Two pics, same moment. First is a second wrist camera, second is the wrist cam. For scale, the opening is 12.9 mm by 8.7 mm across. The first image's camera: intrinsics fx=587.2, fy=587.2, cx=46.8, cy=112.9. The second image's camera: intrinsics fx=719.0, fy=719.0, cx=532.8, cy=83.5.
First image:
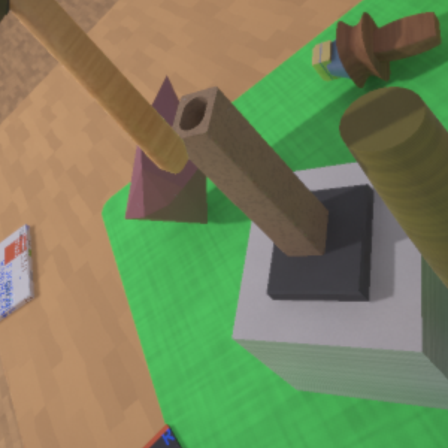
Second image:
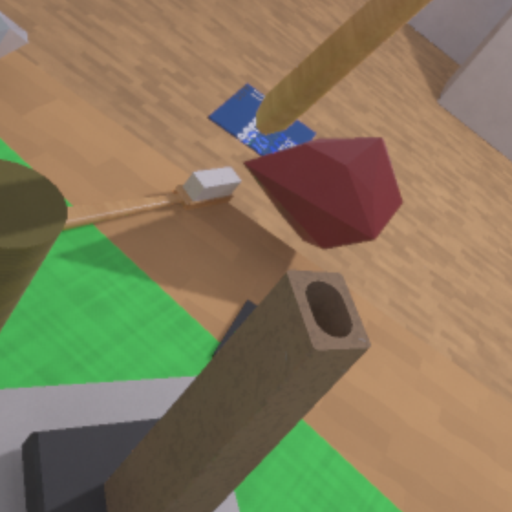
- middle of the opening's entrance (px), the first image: [193, 113]
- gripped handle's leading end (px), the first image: [181, 164]
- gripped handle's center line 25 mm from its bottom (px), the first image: [114, 93]
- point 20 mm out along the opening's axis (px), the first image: [153, 71]
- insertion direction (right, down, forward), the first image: [0.67, 0.59, 0.44]
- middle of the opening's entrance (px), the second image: [329, 308]
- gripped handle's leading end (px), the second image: [262, 123]
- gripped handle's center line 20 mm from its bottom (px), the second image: [331, 61]
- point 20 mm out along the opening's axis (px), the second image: [391, 239]
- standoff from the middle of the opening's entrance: 15 mm
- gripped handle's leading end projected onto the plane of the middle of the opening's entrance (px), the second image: [221, 176]
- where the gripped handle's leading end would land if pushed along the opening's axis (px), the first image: [215, 198]
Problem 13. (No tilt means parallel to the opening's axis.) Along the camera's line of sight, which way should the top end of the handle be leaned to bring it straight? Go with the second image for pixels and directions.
Away from the camera
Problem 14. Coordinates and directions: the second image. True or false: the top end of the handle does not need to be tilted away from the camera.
False
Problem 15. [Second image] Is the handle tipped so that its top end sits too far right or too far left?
right
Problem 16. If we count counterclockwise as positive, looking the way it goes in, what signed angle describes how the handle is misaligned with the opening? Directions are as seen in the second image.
-10.2°
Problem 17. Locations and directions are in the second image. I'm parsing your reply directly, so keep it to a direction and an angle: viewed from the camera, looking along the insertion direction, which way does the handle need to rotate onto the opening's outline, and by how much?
counterclockwise 10.2°
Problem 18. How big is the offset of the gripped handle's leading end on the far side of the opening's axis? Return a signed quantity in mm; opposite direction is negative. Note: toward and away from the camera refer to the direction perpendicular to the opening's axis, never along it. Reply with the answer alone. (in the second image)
12
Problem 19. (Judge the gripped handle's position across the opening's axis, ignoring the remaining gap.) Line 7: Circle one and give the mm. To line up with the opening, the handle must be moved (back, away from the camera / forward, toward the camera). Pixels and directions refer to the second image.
Forward, toward the camera, 12 mm
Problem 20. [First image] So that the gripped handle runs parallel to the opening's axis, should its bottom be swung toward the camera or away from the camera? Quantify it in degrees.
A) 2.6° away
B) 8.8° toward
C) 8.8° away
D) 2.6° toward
C
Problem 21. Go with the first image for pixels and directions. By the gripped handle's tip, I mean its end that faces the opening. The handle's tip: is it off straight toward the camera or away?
Toward, by 8.8°.
